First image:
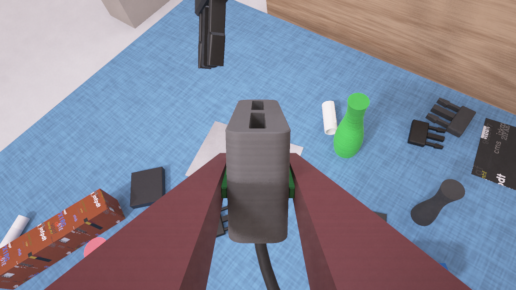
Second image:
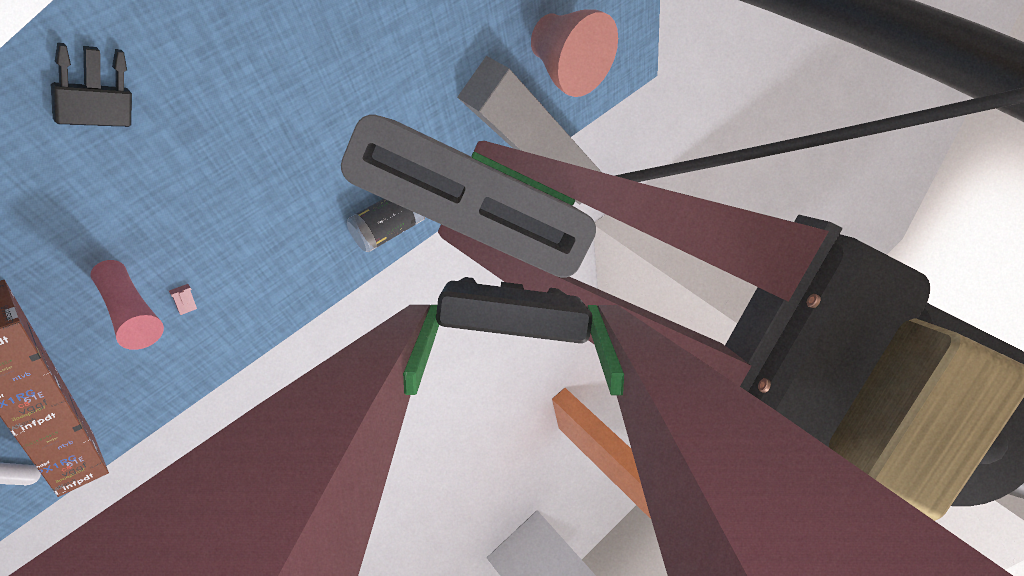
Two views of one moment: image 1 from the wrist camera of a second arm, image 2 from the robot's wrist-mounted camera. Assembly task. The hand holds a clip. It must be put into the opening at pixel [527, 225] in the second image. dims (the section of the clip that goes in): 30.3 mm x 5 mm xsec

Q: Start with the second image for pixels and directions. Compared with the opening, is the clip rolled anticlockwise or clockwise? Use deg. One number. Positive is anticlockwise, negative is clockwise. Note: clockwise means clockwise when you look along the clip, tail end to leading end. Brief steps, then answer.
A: Across its leading end, its midline runs from (462, 285) to (558, 297)
Matched to the opening, that would run from (466, 271) to (554, 311)
So it's rolled about 18° anticlockwise
Answer: 18

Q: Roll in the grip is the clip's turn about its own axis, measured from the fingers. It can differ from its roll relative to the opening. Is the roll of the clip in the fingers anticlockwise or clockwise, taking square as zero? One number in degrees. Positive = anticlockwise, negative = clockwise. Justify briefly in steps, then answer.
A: Across its leading end, its midline runs from (462, 285) to (558, 297)
Square in the fingers, that would run from (462, 291) to (559, 291)
So it's rolled about 7° clockwise
Answer: -7

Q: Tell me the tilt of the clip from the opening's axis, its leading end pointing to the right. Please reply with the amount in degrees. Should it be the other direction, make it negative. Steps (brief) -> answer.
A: Leading end at (510, 291)
30 mm back along its center line: (513, 310)
If it were straight, that would be at (520, 322)
The difference has a component of 7.3 px to the left
At about 4.26 px/mm, that's 7.3 / 4.26 = 1.7 mm
Its tail end leans asin(1.7 / 30) = 3° that way, so its leading end points to the right
Answer: 3

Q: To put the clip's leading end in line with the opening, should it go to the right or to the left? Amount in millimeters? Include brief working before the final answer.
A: Leading end at (510, 291), opening at (527, 225)
Gap along the axis ≈ 19.1 mm
Pushed straight in, it lands at (505, 276)
Its miss has a component of 21.8 px to the left
Scale that way ≈ 3.22 px/mm
Offset = 21.8 / 3.22 = 6.8 mm
Answer: 6.8 mm right

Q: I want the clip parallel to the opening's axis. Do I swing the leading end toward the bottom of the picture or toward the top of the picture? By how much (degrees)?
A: 5° up

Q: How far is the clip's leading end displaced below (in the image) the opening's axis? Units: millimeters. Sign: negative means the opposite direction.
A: 15.8
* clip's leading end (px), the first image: (209, 67)
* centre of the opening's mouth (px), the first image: (257, 119)
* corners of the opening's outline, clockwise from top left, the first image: (250, 112), (264, 112), (266, 128), (248, 128)
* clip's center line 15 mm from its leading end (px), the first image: (210, 23)
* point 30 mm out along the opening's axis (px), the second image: (540, 241)
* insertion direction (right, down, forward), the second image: [-0.08, -0.24, 0.97]
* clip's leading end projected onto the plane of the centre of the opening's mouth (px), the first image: (211, 119)
